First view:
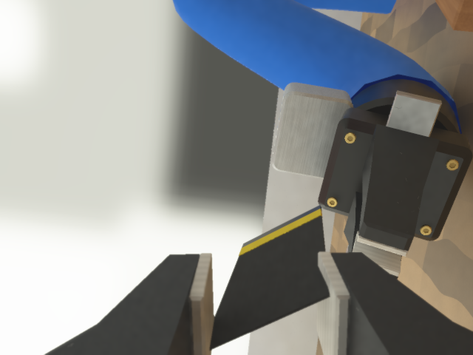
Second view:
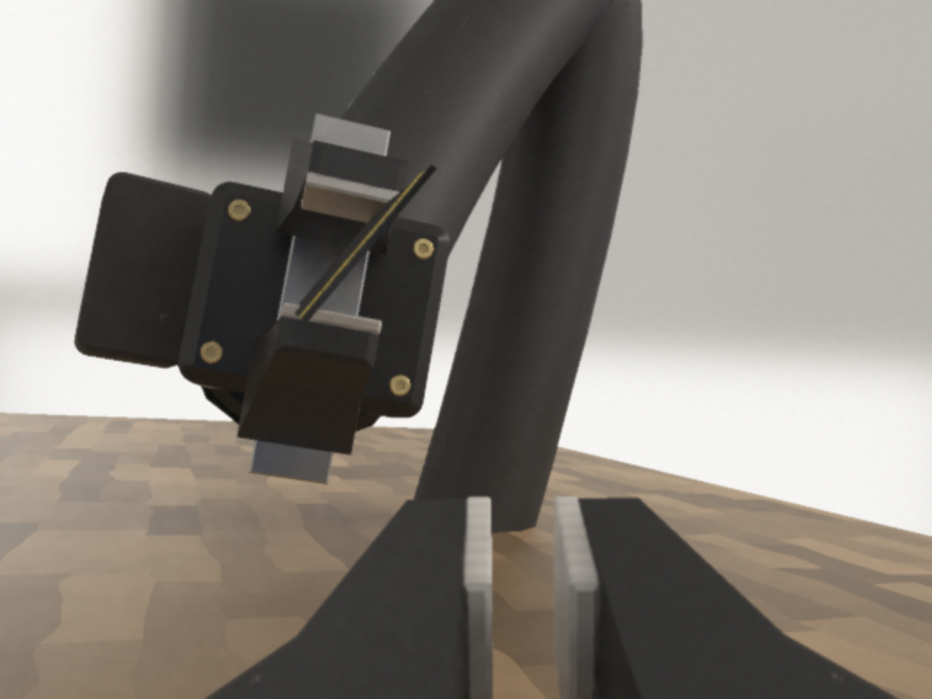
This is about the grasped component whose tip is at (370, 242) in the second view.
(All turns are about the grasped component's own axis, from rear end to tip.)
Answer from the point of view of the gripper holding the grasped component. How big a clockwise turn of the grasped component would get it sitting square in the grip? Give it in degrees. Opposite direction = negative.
+29
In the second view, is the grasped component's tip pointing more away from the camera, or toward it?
Toward
